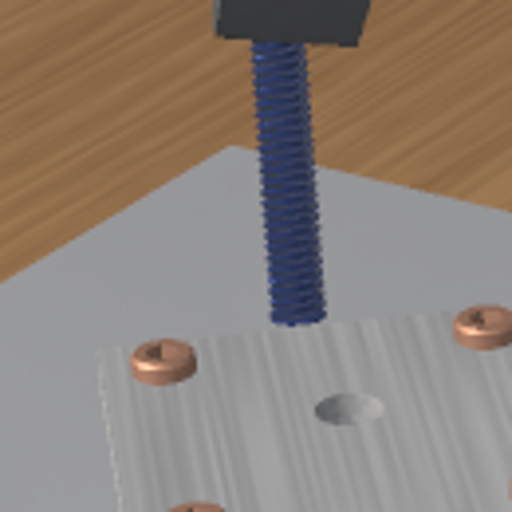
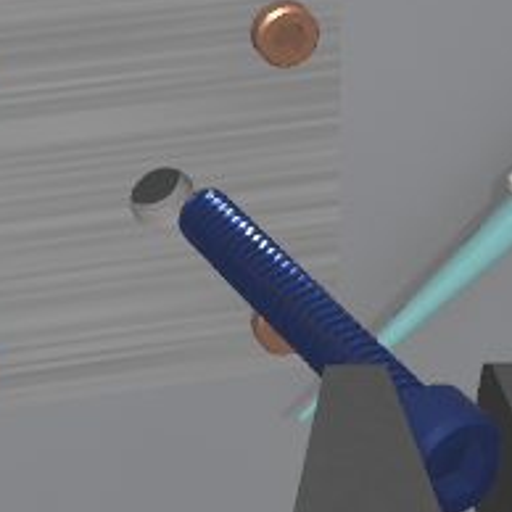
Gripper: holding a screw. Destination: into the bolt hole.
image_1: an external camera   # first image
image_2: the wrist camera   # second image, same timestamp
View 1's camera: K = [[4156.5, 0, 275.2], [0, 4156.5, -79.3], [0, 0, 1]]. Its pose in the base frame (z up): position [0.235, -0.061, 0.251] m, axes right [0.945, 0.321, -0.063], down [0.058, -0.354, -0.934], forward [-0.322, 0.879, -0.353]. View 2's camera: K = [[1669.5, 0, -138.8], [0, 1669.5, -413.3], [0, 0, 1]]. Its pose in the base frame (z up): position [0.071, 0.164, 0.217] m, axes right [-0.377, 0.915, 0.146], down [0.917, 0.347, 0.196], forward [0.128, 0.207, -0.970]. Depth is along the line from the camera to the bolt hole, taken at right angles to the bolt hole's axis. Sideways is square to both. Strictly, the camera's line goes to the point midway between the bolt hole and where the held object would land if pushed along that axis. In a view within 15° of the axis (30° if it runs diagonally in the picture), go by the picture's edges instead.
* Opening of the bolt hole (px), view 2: (162, 198)
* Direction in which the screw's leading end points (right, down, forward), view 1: [0.07, 0.99, 0.15]
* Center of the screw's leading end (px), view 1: (298, 319)
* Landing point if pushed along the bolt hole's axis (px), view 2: (168, 159)
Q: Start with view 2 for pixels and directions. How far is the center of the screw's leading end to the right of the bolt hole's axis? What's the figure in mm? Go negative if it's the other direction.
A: 2.3
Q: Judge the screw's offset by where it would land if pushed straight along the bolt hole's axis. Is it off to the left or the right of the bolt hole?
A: right
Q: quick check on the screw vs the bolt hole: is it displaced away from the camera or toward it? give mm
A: toward the camera, 3.1 mm
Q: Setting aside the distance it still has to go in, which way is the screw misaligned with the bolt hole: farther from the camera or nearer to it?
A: Nearer
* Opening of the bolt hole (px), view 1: (349, 409)
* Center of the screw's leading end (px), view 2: (202, 213)
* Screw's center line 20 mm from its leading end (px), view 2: (349, 359)
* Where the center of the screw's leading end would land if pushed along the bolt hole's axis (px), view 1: (304, 410)
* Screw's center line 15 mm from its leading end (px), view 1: (285, 145)
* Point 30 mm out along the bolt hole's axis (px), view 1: (329, 85)
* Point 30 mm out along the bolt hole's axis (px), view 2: (296, 428)
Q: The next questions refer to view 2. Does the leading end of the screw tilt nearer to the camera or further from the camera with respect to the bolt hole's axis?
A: Nearer
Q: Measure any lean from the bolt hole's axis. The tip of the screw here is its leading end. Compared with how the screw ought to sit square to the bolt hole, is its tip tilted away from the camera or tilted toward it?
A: Toward it
